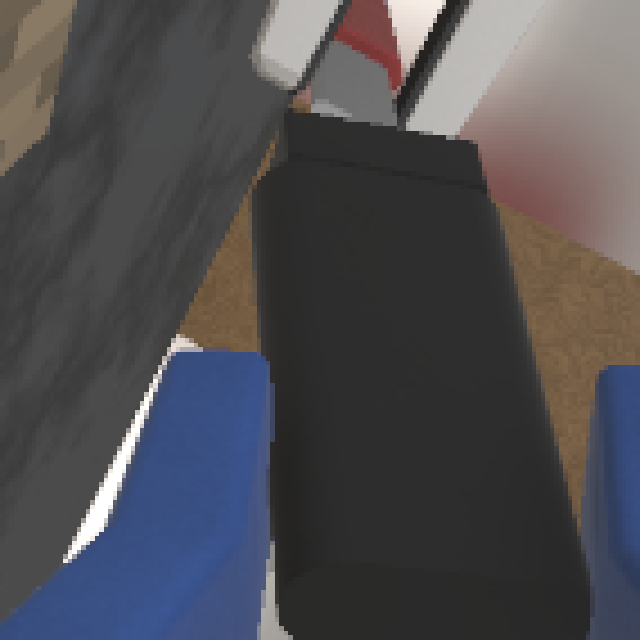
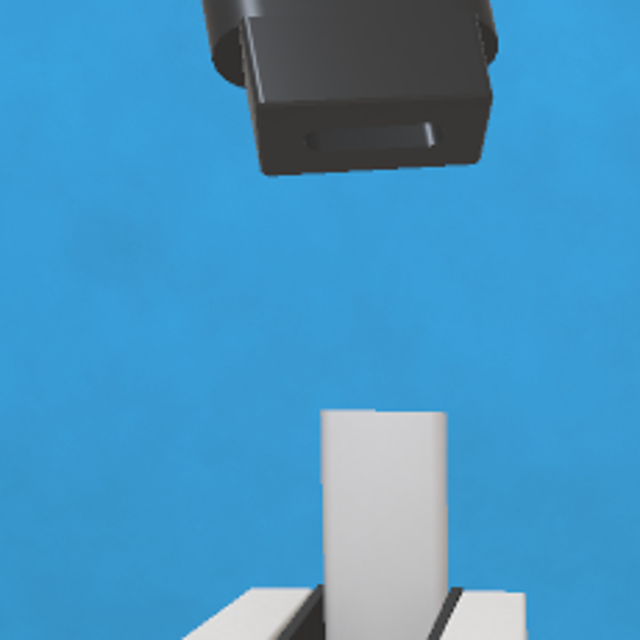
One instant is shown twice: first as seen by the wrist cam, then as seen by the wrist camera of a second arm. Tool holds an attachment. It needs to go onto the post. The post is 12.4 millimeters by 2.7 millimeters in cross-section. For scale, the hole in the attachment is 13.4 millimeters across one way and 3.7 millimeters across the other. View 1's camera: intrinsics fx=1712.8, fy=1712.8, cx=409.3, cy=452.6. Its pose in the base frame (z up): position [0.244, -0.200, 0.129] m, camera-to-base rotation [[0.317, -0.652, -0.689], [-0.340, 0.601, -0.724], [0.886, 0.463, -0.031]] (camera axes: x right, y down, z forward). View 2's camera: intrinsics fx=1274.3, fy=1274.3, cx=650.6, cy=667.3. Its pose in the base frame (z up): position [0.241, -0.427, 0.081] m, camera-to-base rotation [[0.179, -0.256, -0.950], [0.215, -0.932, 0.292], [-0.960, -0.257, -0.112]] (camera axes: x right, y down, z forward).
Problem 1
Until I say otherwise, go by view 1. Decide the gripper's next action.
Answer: Swing the attachment's rear end 4° left and 20° toward the top of the picture, pivoting on its leading end. Turn it 16° clockwise, as seen from its rear end. Shift the attachment 0.9 mm left and 1.5 mm toward the bottom of the picture. Then guide it straight on.
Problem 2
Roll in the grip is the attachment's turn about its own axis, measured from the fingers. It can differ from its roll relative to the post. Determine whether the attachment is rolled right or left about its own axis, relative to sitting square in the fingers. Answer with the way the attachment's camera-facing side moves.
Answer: right
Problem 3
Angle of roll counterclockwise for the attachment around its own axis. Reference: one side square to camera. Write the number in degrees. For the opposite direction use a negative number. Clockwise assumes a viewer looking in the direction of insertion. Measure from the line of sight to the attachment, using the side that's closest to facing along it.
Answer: -22
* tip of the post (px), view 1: (356, 130)
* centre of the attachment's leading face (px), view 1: (369, 169)
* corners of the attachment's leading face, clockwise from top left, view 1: (284, 105), (479, 140), (449, 229), (260, 198)
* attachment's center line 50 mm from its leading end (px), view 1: (421, 492)
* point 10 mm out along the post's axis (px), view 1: (358, 150)
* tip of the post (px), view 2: (383, 412)
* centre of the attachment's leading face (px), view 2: (375, 137)
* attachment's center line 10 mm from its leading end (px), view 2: (357, 41)
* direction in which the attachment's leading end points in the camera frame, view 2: [0.21, 0.97, -0.13]
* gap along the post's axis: 25.3 mm
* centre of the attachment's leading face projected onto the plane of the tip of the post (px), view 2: (379, 410)
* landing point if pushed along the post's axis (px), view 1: (364, 118)
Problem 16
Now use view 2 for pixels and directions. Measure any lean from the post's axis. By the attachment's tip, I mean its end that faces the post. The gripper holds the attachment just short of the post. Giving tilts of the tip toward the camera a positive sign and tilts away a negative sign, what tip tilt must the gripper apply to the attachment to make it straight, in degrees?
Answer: -18°
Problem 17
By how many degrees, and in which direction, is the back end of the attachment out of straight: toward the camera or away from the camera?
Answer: 18°, away from the camera
